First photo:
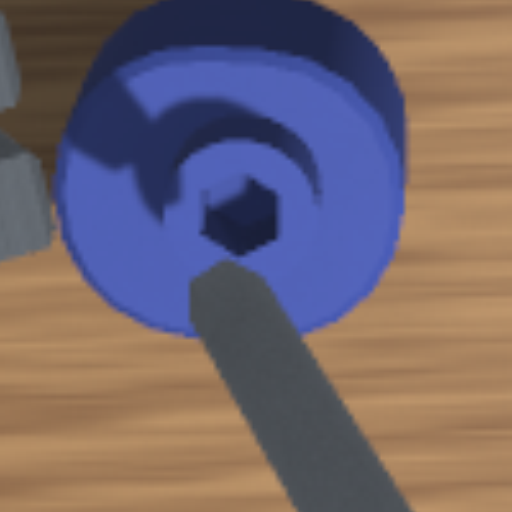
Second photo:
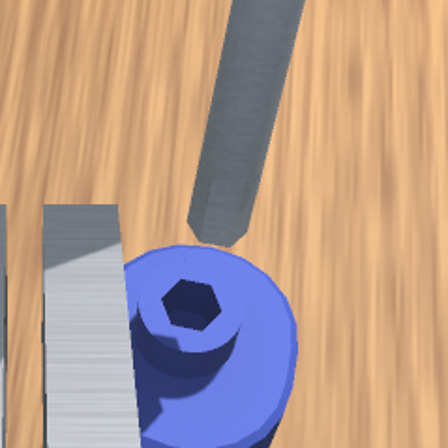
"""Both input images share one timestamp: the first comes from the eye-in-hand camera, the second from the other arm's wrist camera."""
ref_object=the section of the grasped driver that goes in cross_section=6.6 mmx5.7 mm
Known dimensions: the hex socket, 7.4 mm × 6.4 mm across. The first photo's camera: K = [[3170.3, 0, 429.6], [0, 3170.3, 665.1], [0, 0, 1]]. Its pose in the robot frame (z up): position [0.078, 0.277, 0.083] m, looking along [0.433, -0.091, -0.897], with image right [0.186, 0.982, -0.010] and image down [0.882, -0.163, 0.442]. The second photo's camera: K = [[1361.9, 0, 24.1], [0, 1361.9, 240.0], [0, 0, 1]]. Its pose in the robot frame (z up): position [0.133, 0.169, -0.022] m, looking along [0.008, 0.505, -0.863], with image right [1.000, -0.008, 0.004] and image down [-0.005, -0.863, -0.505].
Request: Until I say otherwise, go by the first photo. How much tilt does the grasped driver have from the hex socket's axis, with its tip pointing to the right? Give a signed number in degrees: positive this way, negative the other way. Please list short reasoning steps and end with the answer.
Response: Tip at [225, 296]
30 mm back along its center line: [313, 444]
If it were straight, that would be at [195, 444]
The difference has a component of 115.9 px to the right
At about 14.61 px/mm, that's 115.9 / 14.61 = 7.9 mm
Its rear end leans asin(7.9 / 30) = 15° that way, so its tip points to the left
Answer: -15

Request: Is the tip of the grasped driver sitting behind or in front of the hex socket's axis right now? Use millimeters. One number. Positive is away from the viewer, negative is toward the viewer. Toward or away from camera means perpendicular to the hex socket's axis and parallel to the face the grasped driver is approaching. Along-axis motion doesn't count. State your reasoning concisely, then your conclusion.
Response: The first photo: tip at [225, 296], hex socket at [240, 214]
The second photo: tip at [216, 229], hex socket at [191, 304]
Let g be the gap along the axis, d the offset away from the first photo's camera, and s the offset to the right in the first photo
s ≈ 0.1 mm
In the first photo it looks 6.4 mm out along the axis: 0.32 g + 0.95 d = 6.4
In the second photo it looks 8.5 mm out along the axis: 0.48 g - 0.11 d + 0.87 s = 8.5
Solving: g = 17.7 mm, d = 0.8 mm
Answer: +0.8
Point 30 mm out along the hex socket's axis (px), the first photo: [214, 343]
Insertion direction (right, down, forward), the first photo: [0.01, -0.44, 0.90]
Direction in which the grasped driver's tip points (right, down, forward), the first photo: [-0.26, -0.44, 0.86]
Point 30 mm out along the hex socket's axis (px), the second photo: [224, 165]
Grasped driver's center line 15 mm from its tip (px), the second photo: [240, 122]
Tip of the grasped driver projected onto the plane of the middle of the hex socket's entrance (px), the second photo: [197, 306]
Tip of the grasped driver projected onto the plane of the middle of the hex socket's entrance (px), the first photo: [239, 223]
